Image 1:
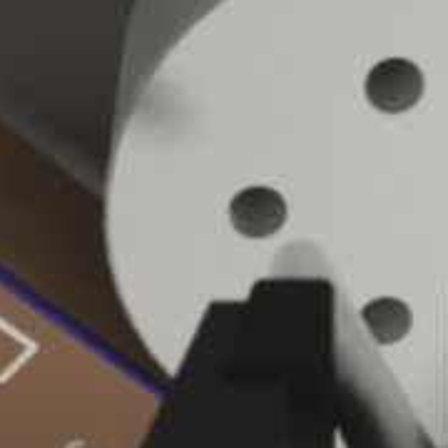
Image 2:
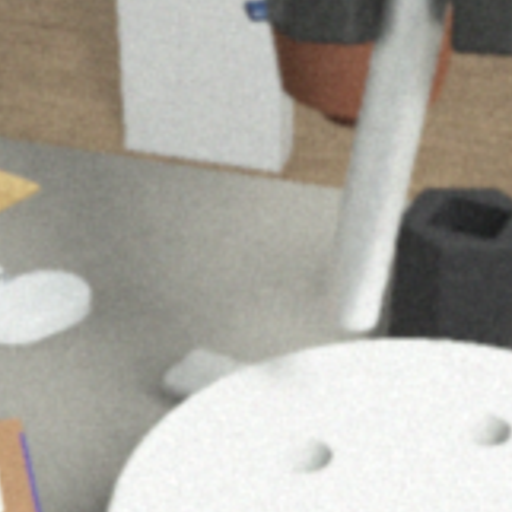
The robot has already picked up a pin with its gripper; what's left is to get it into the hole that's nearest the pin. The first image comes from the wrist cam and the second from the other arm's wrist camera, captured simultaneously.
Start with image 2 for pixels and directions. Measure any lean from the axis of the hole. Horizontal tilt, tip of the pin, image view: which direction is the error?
Left
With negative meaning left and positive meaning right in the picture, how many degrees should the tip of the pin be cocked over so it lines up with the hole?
9°
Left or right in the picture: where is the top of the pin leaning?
Right
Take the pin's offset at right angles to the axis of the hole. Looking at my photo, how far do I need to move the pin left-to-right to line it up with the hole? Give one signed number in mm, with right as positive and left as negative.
-4.5 mm
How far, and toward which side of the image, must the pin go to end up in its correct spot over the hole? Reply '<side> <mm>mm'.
left 4.5mm
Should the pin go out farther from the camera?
No
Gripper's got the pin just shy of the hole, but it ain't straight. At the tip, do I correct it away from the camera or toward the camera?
Away
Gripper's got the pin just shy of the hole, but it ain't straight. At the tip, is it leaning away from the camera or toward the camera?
Toward
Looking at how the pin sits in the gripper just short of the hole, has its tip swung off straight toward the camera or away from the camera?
Its tip has swung 4° toward the camera.
